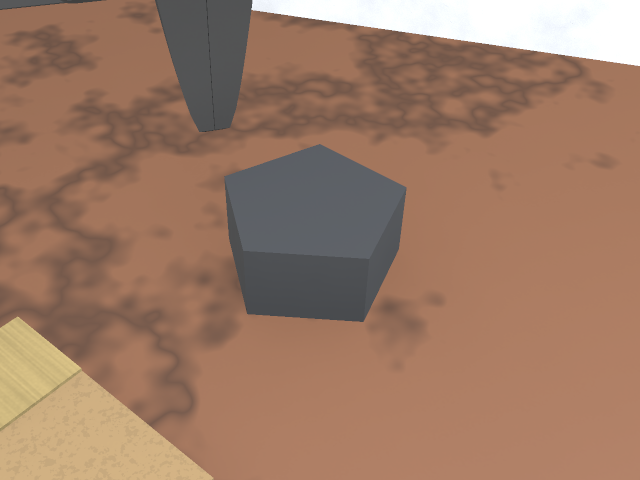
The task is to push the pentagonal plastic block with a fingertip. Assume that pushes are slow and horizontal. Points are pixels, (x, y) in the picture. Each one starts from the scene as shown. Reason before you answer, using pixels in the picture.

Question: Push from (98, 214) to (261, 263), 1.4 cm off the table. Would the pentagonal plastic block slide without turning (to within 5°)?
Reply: Center of mass: (312, 232)
Looking along the push, its line passes 1.9 cm right of the center of mass.
Pushing on the right turns it counterclockwise.
Answer: No.

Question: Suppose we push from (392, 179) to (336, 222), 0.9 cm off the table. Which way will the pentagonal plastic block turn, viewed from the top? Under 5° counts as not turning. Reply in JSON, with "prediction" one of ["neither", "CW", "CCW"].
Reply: Center of mass: (312, 232)
The line of the push goes through the center of mass.
That leaves almost no lever to turn it.
Answer: {"prediction": "neither"}

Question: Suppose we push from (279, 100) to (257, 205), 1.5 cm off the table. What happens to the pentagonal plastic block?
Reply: Center of mass: (312, 232)
Looking along the push, its line passes 1.7 cm right of the center of mass.
Pushing on the right turns it counterclockwise.
Answer: It slides, and turns counterclockwise by about 15° (seen from above).
